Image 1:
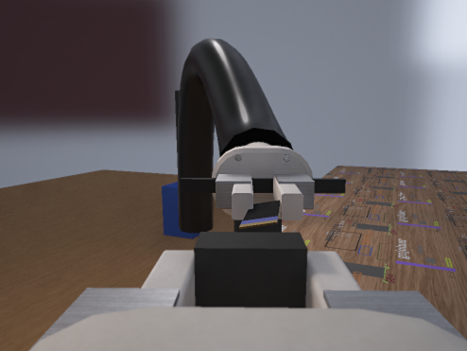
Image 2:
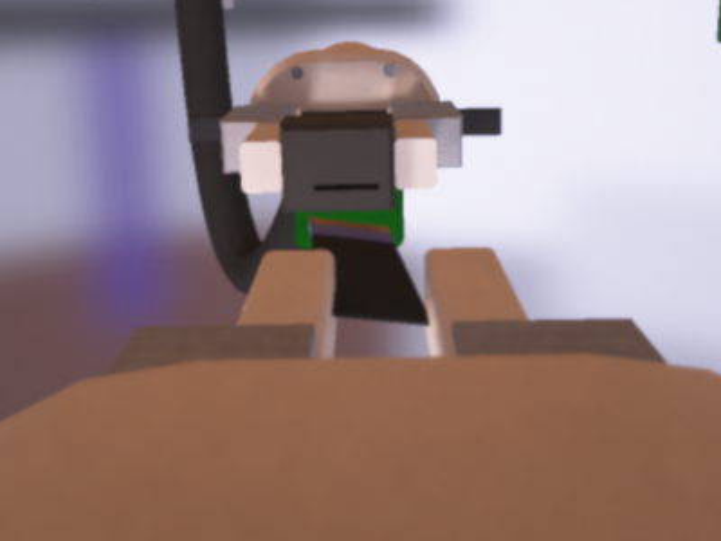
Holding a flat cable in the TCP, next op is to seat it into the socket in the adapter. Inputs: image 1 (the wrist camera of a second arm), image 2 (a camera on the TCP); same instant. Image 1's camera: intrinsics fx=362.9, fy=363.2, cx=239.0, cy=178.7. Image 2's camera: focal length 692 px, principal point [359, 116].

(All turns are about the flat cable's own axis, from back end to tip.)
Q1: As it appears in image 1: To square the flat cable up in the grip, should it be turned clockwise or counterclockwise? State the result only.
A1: clockwise
